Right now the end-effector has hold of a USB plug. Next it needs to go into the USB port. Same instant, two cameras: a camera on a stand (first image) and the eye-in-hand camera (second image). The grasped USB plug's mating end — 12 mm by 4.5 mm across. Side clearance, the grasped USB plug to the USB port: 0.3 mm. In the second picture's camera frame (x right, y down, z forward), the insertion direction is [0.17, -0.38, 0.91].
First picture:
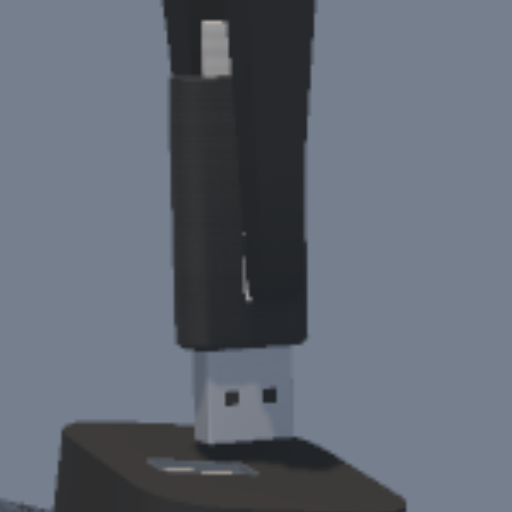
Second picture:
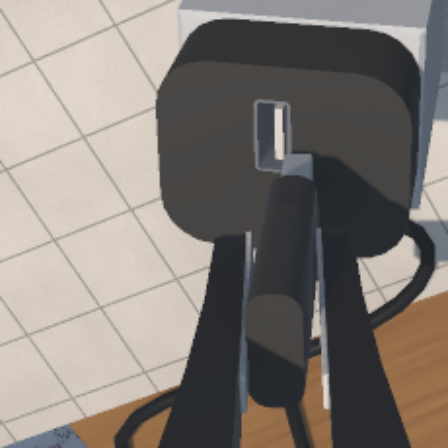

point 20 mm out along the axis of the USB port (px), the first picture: (222, 309)
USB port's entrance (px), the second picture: (272, 136)
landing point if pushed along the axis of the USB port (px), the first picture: (241, 459)

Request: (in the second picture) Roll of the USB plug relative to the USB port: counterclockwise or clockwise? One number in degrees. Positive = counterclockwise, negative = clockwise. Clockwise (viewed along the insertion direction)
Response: +2
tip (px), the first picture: (244, 439)
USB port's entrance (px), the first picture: (202, 467)
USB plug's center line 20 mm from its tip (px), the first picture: (240, 281)
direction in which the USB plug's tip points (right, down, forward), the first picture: [0.00, 0.96, 0.27]

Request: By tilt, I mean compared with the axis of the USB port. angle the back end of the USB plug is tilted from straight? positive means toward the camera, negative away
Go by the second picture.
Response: +8°

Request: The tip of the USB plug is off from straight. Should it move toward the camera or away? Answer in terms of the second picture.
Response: toward
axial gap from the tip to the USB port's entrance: 2.7 mm

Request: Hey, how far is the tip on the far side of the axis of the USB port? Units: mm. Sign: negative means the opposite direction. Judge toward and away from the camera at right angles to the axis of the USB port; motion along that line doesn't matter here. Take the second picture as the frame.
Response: +5.7

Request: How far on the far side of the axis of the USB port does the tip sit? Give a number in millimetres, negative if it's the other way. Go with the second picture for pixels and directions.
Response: +5.7

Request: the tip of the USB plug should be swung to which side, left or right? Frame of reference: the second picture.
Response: right

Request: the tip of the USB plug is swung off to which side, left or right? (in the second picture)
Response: left
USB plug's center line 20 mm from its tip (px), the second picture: (290, 250)
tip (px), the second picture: (299, 186)
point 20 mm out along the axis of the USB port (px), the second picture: (245, 207)
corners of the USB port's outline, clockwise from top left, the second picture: (256, 102), (287, 104), (287, 170), (258, 167)
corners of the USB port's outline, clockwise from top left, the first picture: (148, 460), (240, 464), (256, 474), (163, 470)
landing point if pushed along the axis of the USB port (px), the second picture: (302, 177)

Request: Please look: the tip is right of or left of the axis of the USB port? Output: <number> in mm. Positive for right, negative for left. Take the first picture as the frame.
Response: +4.7

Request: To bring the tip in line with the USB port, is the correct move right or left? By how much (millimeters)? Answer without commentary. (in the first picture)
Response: 4.7 mm left

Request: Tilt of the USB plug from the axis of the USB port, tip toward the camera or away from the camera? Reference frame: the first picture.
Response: toward

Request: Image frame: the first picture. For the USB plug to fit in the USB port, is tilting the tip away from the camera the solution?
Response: Yes
